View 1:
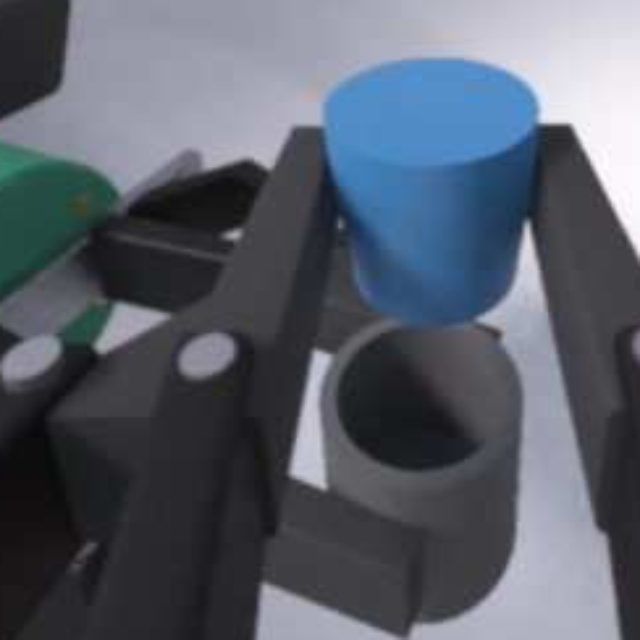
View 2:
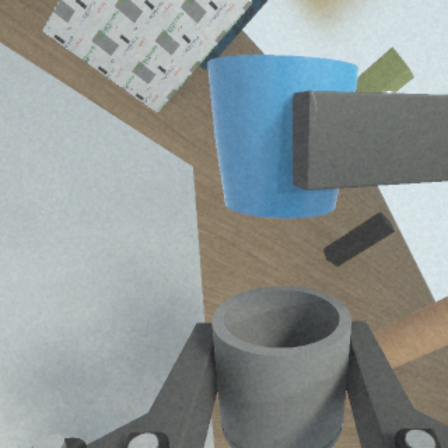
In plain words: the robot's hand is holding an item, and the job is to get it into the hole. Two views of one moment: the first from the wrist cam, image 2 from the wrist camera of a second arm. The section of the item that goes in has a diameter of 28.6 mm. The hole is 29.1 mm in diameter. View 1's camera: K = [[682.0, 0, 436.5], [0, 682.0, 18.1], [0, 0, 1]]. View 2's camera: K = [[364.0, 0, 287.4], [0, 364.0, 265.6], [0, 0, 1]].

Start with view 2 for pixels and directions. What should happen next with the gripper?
Shift the item 2.9 mm towards the camera. Then slide it straight in.
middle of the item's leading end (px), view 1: (436, 262)
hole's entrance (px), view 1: (421, 389)
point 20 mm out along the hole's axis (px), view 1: (419, 297)
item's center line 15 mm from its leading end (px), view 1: (433, 182)
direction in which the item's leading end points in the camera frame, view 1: [0.02, 0.93, 0.38]
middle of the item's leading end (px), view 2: (280, 204)
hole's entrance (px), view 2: (281, 314)
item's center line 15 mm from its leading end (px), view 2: (282, 135)
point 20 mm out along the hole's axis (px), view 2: (281, 239)
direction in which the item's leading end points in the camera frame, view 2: [-0.03, 0.93, 0.38]
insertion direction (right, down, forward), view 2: [0.00, 0.93, 0.37]
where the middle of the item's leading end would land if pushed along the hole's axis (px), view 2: (281, 309)
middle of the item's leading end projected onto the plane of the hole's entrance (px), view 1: (437, 393)
